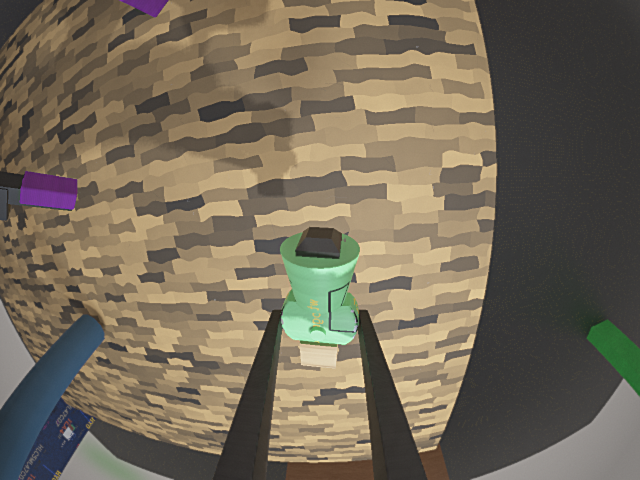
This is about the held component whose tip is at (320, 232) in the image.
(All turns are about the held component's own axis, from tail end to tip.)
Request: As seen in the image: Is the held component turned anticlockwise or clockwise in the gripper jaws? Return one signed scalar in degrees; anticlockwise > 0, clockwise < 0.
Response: -7
